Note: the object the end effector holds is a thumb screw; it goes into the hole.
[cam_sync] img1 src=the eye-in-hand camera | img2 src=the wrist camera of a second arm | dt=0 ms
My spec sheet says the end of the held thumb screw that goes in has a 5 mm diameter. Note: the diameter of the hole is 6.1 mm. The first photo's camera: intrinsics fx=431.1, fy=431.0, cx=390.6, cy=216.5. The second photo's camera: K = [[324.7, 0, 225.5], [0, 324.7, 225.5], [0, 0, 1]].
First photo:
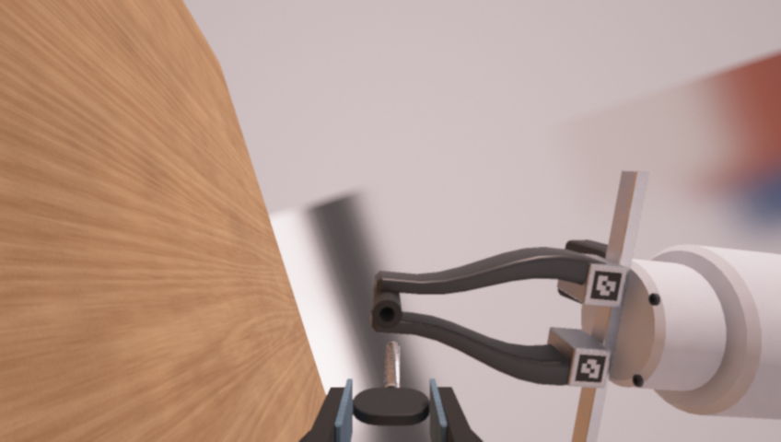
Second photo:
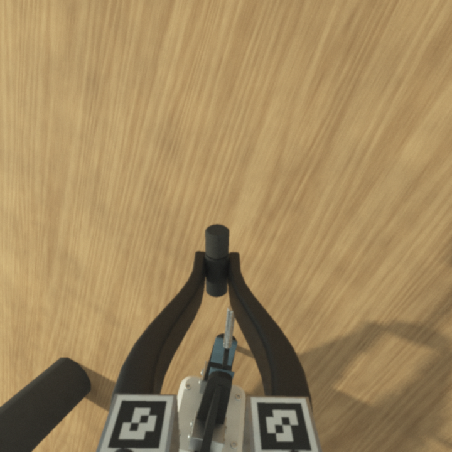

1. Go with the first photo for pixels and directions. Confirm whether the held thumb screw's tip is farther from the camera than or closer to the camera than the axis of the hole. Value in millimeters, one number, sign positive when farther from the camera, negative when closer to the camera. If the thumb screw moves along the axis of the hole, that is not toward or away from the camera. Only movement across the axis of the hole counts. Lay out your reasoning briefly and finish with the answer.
The first photo: leading end at [392, 347], hole at [387, 314]
The second photo: leading end at [231, 307], hole at [216, 289]
Let g be the gap along the axis, d the offset away from the first photo's camera, and s the offset to the right in the first photo
s ≈ 1.5 mm
In the first photo it looks 11.8 mm out along the axis: 0.35 g + 0.94 d - 0.01 s = 11.8
In the second photo it looks 9.7 mm out along the axis: 0.74 g + 0.12 d + 0.67 s = 9.7
Solving: g = 10.3 mm, d = 8.7 mm
Final answer: 8.7
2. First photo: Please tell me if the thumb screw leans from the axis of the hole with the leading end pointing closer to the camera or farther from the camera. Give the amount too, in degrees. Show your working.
Leading end at [392, 347]
30 mm back along its center line: [391, 387]
If it were straight, that would be at [395, 392]
The difference has a component of 5.2 px closer to the camera
At about 3.19 px/mm, that's 5.2 / 3.19 = 1.6 mm
Its rear end leans asin(1.6 / 30) = 3° that way, so its leading end points farther from the camera
Final answer: 3° farther
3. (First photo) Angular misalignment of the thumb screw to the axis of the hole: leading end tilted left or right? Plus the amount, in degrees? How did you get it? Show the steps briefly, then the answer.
Leading end at [392, 347]
30 mm back along its center line: [391, 387]
If it were straight, that would be at [395, 392]
The difference has a component of 3.6 px left
At about 3.41 px/mm, that's 3.6 / 3.41 = 1.1 mm
Its rear end leans asin(1.1 / 30) = 2° that way, so its leading end points right
Final answer: 2° right
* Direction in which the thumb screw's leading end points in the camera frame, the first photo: [0.02, -0.08, 1.00]
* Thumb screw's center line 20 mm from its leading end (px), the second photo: [229, 331]
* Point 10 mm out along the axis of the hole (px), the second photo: [216, 303]
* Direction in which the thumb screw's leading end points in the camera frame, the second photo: [0.07, -0.83, -0.56]
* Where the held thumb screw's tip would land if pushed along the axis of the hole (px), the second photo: [232, 293]
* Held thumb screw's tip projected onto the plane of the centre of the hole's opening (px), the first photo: [392, 335]
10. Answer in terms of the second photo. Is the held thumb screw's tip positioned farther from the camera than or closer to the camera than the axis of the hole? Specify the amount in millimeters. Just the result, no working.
2.8 mm closer
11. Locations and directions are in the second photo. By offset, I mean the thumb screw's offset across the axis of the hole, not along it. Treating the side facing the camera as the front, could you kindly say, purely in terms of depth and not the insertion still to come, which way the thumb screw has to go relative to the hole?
Toward the back
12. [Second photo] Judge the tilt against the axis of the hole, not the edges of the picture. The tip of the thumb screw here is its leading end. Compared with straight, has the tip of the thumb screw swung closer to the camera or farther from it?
closer
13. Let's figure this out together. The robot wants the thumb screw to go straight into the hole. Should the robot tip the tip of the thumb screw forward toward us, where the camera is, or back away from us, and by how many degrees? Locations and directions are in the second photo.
Back away from us, 2 degrees.
